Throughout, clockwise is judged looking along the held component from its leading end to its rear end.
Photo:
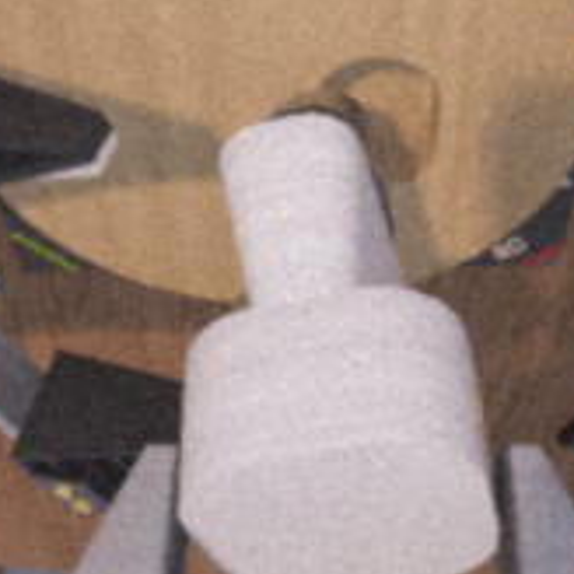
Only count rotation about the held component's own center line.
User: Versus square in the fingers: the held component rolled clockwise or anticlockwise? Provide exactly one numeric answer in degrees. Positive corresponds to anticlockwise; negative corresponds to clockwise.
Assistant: -14

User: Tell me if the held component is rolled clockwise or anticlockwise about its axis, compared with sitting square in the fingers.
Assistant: Clockwise

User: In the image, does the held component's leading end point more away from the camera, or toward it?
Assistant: Away
